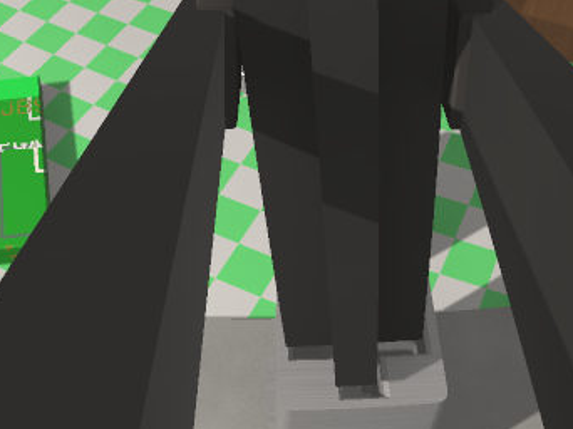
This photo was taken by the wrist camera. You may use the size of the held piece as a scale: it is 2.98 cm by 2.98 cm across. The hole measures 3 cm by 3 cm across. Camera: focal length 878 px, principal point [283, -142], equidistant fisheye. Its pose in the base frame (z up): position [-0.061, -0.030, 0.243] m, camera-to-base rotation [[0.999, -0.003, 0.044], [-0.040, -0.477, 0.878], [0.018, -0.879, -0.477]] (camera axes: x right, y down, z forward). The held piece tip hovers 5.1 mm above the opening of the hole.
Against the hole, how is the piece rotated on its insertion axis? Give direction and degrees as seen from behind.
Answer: Clockwise 2°

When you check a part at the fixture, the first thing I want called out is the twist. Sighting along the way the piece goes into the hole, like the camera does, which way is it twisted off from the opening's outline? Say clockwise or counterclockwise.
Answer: clockwise

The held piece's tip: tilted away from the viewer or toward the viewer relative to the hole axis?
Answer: away

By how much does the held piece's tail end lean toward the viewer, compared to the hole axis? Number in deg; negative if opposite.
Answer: 3

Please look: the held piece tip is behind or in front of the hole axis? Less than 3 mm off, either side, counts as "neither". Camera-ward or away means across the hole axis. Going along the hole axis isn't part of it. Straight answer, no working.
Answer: neither

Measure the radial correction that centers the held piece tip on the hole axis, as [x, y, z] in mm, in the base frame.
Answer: [1.6, -0.1, 0.0]

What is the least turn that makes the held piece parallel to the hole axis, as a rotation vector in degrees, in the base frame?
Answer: [-2, 5, 0]

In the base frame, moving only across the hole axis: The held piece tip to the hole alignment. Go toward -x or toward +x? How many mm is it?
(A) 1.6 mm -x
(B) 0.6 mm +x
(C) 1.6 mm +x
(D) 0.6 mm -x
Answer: C
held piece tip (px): [353, 327]
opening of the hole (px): [358, 338]
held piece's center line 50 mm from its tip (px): [348, 195]
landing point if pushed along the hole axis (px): [351, 338]
